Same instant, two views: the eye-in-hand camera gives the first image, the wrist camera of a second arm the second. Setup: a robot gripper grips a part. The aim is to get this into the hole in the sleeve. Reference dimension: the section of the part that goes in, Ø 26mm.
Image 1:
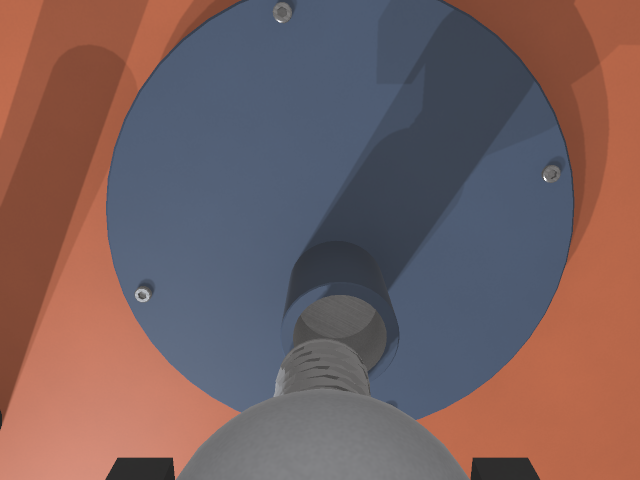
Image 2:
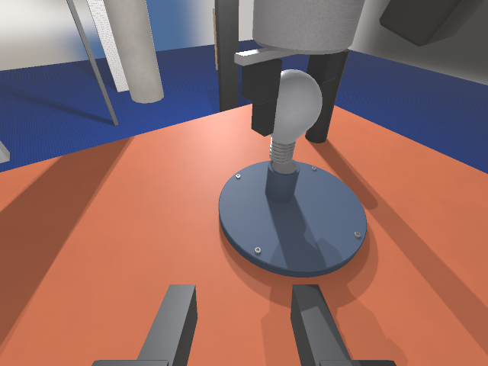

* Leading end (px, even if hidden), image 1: [322, 377]
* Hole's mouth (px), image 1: [339, 338]
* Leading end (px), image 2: [280, 157]

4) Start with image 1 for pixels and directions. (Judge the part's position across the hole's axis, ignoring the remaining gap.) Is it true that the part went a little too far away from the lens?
Yes

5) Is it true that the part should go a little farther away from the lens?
No
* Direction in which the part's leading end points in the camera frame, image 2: [-0.02, 0.74, 0.67]
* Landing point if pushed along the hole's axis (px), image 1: [322, 370]
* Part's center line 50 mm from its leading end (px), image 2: [287, 114]
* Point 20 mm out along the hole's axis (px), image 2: [286, 150]
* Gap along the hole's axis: 3.5 mm
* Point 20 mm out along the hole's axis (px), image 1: [342, 376]
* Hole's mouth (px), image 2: [284, 165]
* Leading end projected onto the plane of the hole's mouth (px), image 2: [280, 159]

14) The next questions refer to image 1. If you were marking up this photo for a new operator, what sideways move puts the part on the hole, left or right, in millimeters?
Right, 5.2 mm

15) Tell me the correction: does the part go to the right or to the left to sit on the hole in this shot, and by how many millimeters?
To the right, 5.2 millimeters
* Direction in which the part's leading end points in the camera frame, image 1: [0.00, -0.28, 0.96]
